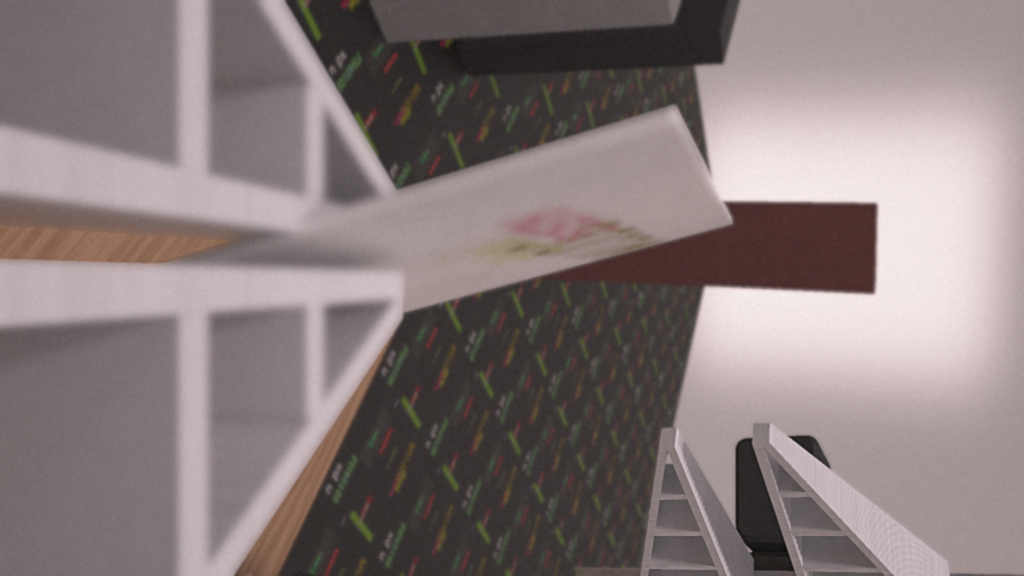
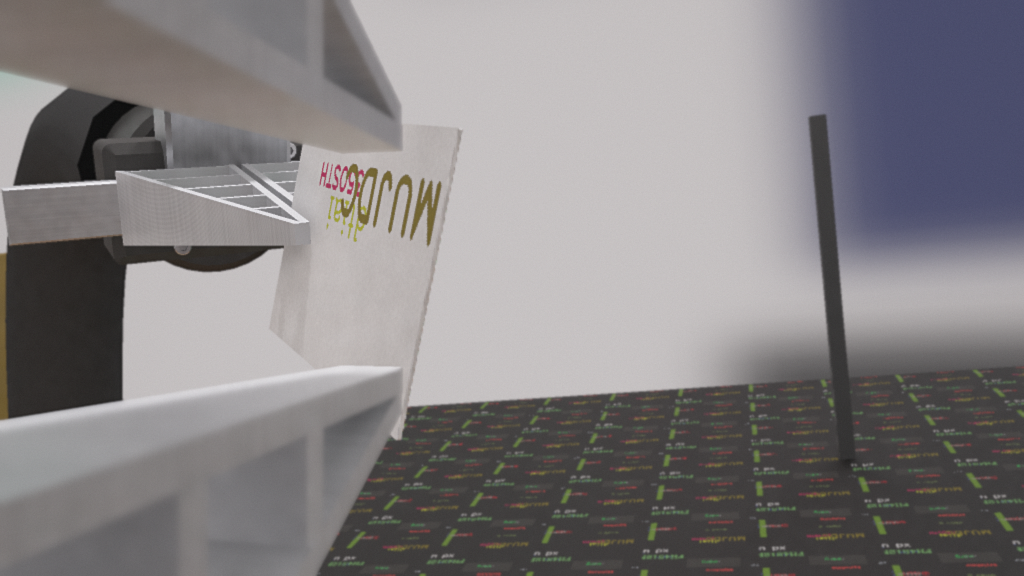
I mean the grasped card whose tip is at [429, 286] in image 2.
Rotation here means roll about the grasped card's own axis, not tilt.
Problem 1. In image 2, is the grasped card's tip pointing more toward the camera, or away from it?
Toward

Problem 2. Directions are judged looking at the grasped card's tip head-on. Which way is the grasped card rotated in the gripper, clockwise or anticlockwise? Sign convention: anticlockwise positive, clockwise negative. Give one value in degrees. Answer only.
-15
